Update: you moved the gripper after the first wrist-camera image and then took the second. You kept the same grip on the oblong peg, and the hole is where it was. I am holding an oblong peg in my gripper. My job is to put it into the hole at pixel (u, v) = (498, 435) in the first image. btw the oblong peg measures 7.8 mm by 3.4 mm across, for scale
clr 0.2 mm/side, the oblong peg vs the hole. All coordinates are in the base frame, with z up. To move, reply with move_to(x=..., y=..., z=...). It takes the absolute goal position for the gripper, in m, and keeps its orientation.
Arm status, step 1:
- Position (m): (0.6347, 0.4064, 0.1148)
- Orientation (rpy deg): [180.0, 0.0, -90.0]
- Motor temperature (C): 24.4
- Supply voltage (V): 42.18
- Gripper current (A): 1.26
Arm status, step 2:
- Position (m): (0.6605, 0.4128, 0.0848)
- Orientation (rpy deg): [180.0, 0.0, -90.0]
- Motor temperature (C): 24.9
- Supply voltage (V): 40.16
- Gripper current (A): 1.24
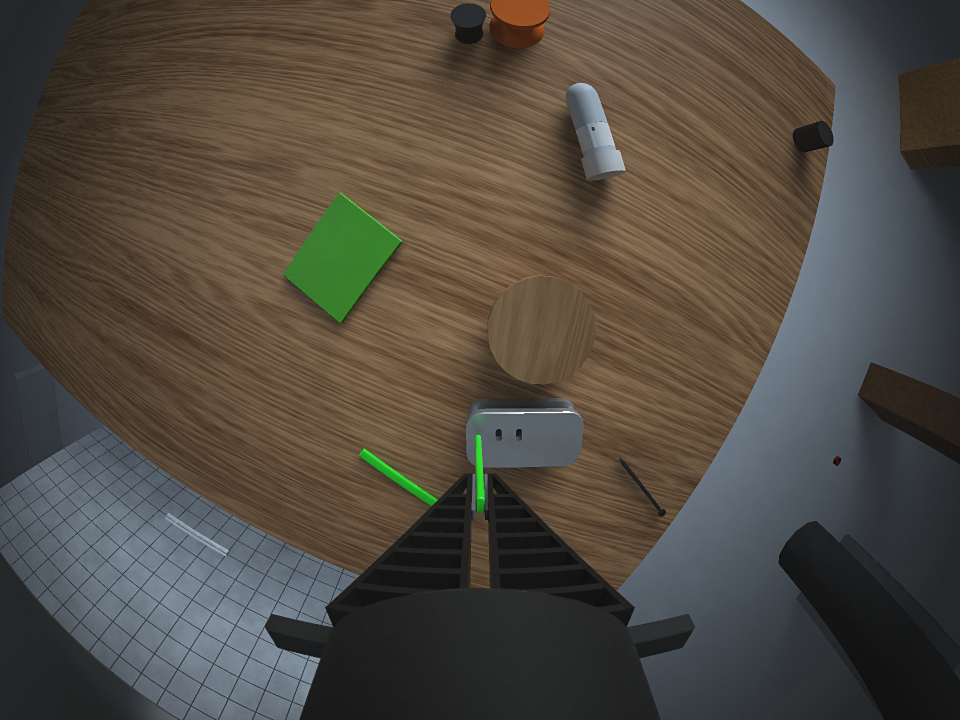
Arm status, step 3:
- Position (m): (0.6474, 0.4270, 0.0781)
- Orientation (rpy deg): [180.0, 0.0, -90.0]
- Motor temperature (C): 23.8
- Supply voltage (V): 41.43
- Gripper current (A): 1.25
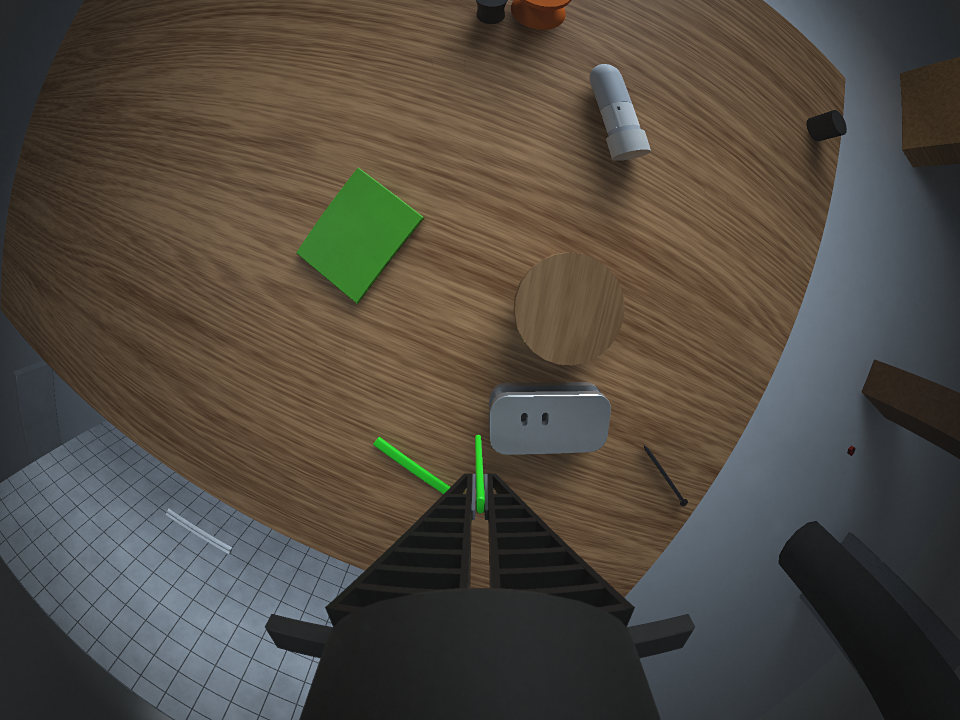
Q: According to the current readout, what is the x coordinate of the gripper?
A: 0.6474
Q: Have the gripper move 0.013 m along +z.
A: move_to(x=0.6474, y=0.4270, z=0.0911)
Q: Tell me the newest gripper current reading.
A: 1.25 A
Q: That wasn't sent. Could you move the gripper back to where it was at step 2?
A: move_to(x=0.6605, y=0.4128, z=0.0848)
